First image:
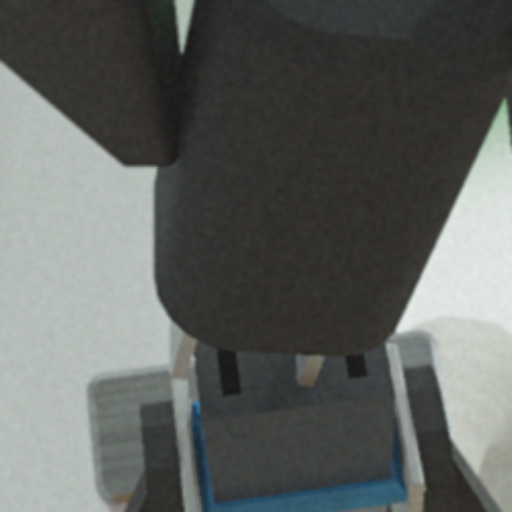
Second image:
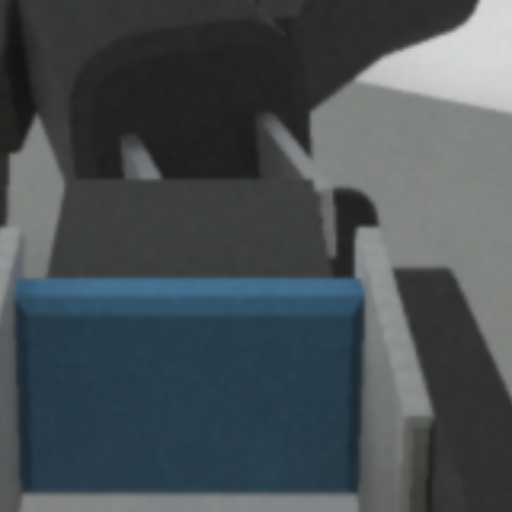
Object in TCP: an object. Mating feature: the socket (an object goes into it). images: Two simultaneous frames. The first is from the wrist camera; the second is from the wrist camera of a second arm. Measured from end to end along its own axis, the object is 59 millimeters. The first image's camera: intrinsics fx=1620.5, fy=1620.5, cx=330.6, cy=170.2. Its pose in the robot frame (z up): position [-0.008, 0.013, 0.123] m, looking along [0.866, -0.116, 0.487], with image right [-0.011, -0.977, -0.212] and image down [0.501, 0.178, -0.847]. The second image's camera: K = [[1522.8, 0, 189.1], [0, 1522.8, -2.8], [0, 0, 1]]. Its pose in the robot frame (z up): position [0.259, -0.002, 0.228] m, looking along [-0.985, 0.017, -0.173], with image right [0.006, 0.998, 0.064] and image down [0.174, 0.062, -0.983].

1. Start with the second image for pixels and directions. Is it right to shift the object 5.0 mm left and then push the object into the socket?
No. Tilt the object's back end 13 degrees right, pivoting on its tip. Twist it 5 degrees counterclockwise, as seen from its back end. Then make that move, and guide it straight in.

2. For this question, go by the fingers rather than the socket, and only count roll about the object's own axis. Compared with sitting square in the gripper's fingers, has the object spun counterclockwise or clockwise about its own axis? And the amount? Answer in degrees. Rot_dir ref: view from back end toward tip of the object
counterclockwise, 3 degrees
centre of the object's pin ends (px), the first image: (240,357)
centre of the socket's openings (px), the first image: (290,357)
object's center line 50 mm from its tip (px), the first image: (353,18)
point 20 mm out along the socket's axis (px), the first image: (284,250)
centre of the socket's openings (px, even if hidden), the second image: (189,246)
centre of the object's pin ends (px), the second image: (252,239)
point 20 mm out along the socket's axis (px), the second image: (189,154)
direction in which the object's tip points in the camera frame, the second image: [0.23, 0.27, -0.94]
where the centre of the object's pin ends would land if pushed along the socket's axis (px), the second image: (253,248)
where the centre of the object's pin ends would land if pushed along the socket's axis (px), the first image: (241,365)
